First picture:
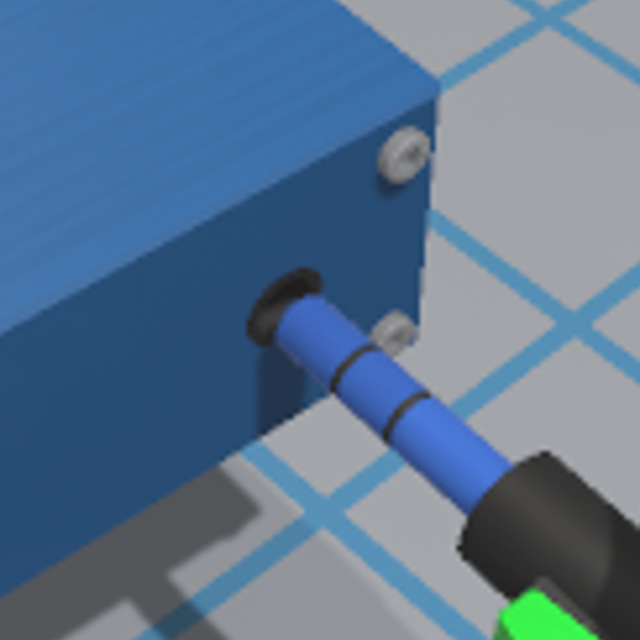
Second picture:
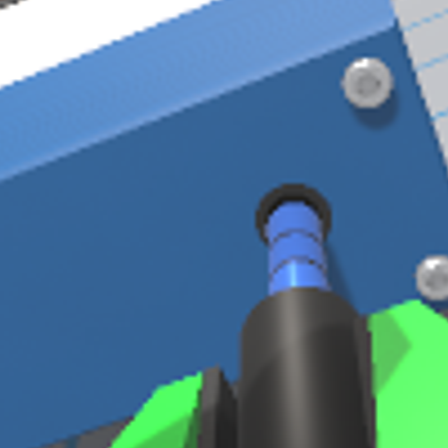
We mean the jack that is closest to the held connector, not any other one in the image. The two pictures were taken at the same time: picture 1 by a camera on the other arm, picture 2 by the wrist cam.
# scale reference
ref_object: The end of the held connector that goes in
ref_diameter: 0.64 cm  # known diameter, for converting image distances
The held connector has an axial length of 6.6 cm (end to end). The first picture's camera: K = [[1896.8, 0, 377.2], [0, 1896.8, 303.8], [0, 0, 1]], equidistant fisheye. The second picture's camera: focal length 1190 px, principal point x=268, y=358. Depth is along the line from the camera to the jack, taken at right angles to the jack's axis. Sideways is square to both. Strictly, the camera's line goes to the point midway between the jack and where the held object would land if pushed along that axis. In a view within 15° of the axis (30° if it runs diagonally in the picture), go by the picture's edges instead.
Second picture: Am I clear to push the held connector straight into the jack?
Yes. It's lined up and straight, so push it straight in.
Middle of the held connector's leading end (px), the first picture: x=294, y=316
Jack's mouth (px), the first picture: x=284, y=306
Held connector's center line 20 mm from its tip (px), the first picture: x=433, y=440
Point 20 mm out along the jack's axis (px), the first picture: x=419, y=433
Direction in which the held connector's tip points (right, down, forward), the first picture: [-0.66, -0.57, 0.49]
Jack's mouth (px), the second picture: x=293, y=219
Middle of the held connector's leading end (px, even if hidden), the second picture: x=293, y=225
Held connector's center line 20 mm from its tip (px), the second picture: x=299, y=298
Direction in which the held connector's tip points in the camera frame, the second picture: [-0.01, -0.49, 0.87]
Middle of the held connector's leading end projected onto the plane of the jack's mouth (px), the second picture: x=293, y=219
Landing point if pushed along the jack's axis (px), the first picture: x=284, y=306
